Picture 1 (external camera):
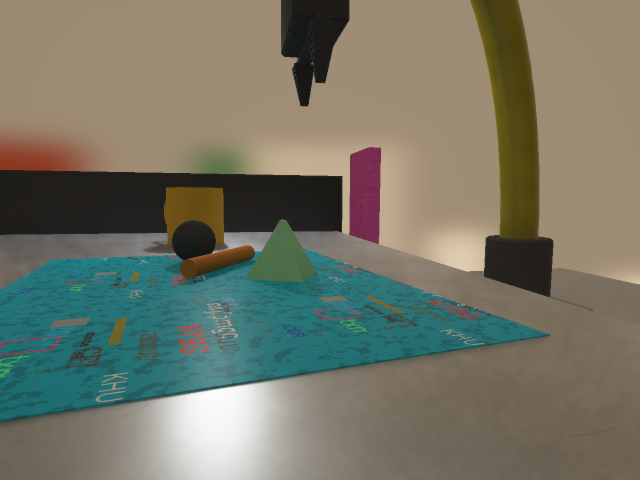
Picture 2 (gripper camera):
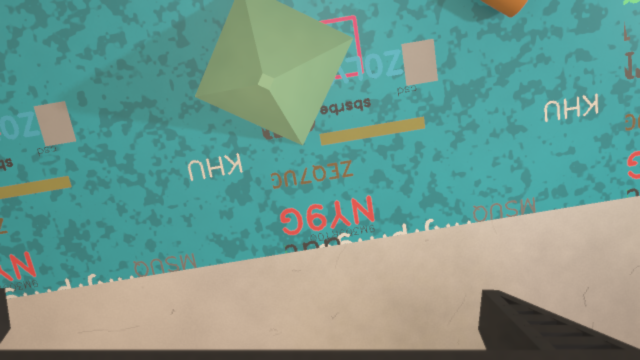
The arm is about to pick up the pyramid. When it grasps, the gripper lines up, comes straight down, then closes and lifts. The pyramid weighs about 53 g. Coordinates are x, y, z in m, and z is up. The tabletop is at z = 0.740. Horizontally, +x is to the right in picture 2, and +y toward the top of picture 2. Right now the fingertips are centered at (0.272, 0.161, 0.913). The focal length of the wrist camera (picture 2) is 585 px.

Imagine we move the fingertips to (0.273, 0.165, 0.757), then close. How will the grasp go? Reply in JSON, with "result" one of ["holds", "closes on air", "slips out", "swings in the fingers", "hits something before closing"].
{"result": "slips out"}

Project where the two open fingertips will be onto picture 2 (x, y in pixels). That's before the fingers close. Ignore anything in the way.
(183, 124) and (382, 126)

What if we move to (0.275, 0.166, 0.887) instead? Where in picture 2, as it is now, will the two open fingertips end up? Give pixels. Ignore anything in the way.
(76, 229) and (464, 231)
